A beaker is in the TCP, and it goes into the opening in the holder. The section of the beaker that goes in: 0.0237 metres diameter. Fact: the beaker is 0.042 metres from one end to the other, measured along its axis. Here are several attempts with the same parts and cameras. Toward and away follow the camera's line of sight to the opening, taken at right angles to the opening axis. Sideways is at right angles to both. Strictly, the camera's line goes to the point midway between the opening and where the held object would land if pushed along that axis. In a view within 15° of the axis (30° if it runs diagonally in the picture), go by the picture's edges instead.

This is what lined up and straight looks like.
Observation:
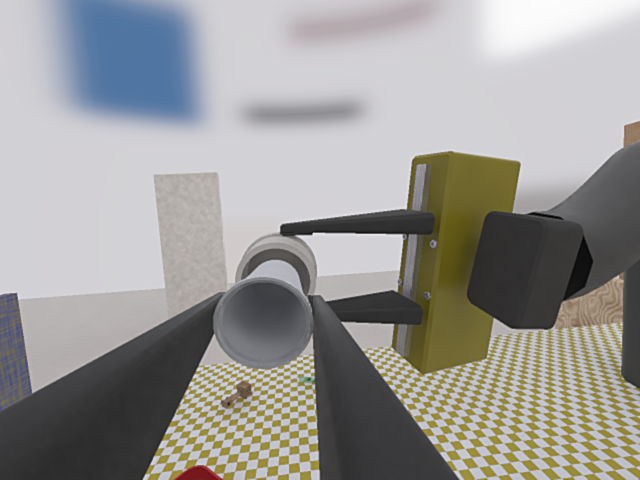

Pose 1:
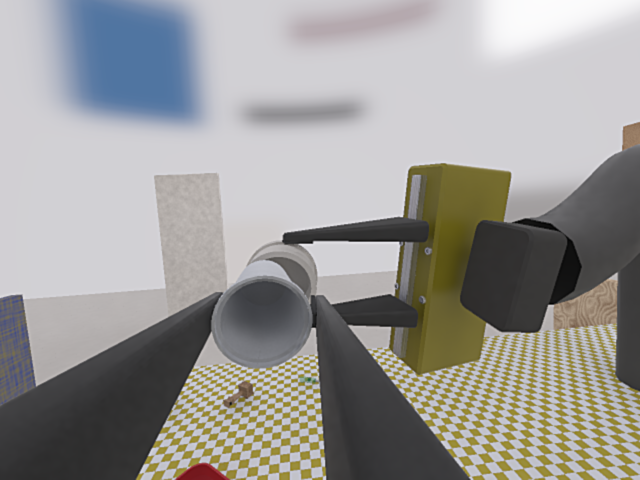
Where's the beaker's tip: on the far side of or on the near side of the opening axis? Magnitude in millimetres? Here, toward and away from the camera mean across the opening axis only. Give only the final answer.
Near side, 3.8 mm
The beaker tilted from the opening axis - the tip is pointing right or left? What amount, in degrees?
Left, 7 deg
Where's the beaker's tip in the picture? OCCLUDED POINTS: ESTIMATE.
(263, 283)
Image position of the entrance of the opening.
(279, 288)
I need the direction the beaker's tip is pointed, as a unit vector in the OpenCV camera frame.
[-0.20, -0.16, 0.97]

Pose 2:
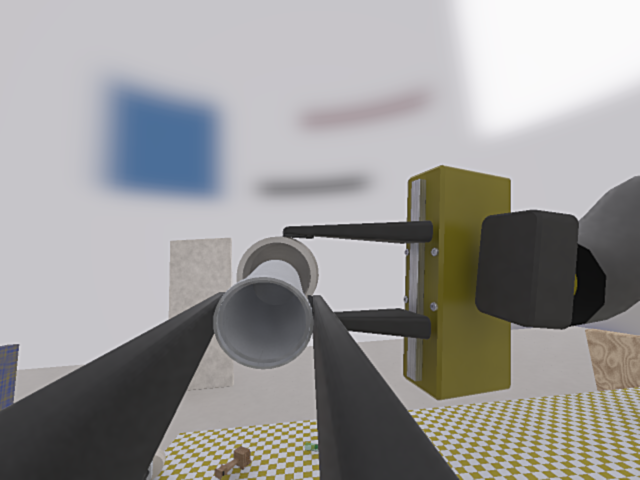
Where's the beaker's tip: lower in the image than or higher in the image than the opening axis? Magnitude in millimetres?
Lower, 3.1 mm
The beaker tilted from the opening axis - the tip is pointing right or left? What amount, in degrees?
Left, 2 deg
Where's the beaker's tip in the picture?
(275, 283)
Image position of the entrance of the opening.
(276, 276)
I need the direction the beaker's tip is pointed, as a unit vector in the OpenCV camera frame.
[-0.06, -0.18, 0.98]

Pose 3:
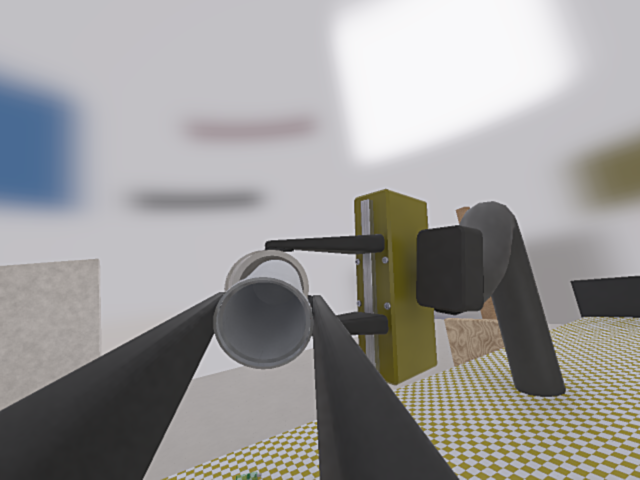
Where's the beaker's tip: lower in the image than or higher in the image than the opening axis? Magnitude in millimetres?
Higher, 3.0 mm
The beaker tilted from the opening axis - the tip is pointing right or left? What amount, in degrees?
Right, 18 deg
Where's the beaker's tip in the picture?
(275, 283)
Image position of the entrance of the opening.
(272, 289)
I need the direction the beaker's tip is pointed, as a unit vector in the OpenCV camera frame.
[-0.06, -0.18, 0.98]

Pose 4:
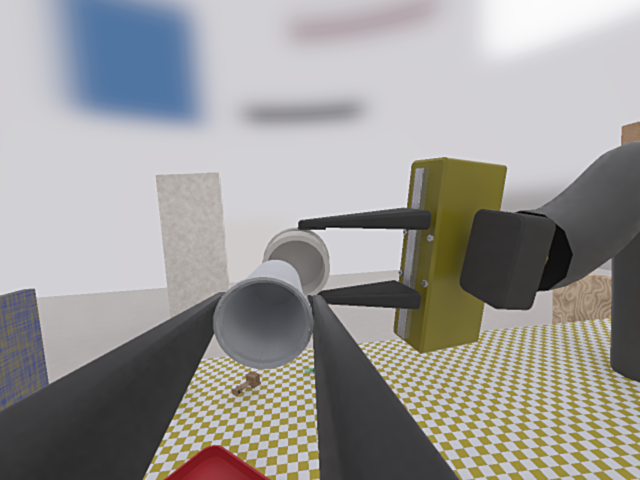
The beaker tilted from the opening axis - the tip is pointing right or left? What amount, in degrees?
0 deg
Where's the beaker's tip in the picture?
(275, 283)
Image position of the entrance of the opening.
(296, 269)
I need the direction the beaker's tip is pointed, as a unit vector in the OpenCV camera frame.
[-0.06, -0.18, 0.98]

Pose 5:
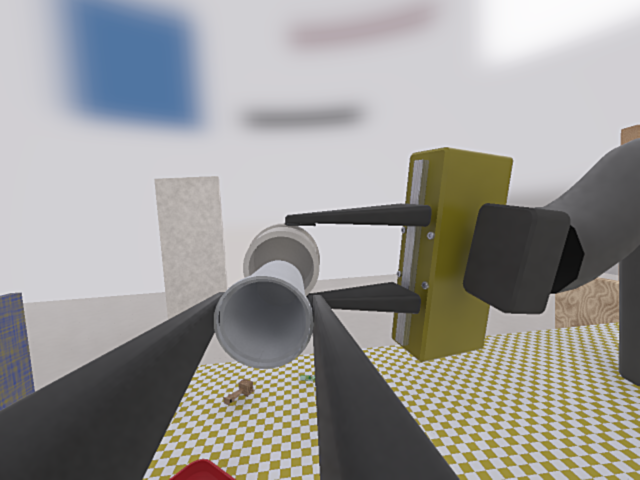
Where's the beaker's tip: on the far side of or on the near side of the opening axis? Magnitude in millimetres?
Far side, 4.9 mm
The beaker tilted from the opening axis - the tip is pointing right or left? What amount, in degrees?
Right, 2 deg
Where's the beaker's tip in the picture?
(278, 284)
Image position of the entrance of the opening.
(281, 268)
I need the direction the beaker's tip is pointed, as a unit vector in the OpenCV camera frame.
[-0.03, -0.16, 0.99]

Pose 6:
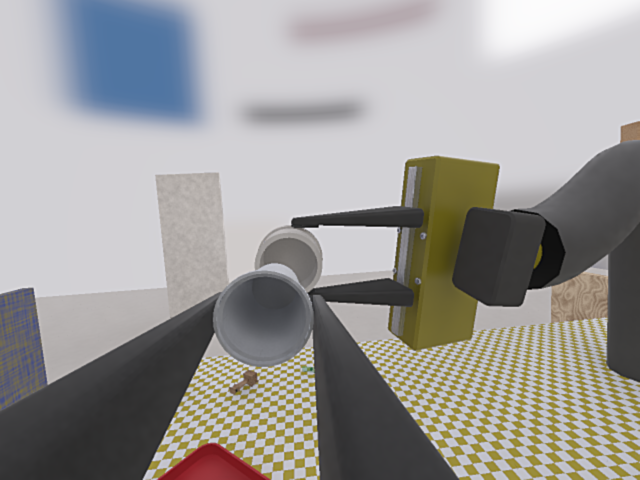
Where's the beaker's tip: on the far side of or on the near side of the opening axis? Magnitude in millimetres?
Far side, 3.9 mm
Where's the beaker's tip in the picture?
(274, 287)
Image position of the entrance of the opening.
(288, 266)
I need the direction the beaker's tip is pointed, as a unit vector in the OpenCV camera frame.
[-0.08, -0.09, 0.99]

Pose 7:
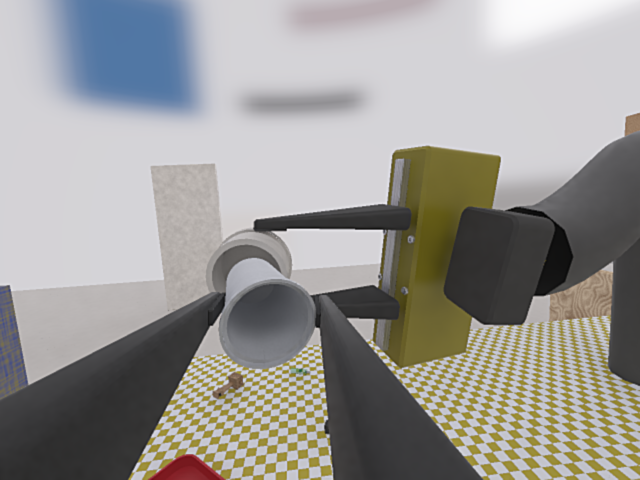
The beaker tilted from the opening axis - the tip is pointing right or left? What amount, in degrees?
Left, 17 deg
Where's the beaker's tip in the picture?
(252, 281)
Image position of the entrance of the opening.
(247, 278)
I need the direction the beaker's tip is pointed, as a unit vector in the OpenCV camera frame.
[-0.37, -0.22, 0.90]
